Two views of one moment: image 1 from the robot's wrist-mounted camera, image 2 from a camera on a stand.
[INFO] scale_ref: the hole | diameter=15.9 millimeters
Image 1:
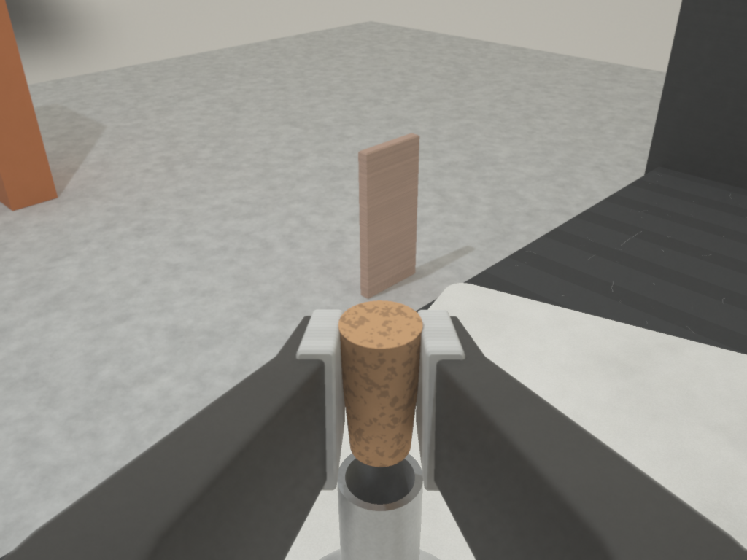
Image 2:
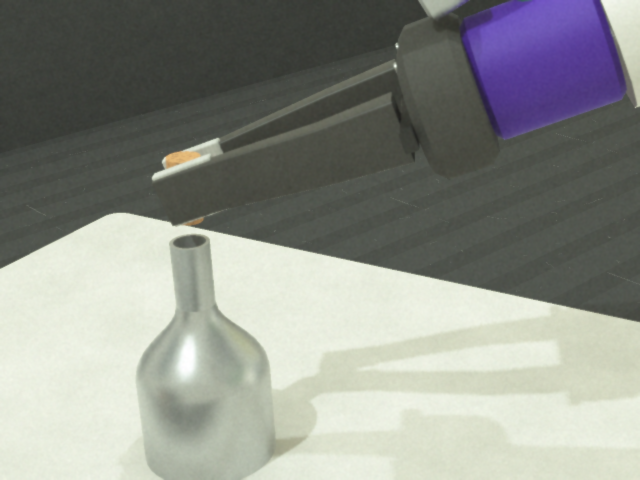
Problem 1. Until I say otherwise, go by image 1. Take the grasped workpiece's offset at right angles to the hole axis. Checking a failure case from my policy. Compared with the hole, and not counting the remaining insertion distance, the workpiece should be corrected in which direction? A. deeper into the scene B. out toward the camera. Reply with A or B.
A
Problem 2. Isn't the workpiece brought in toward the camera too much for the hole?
Yes
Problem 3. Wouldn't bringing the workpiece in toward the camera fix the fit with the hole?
No
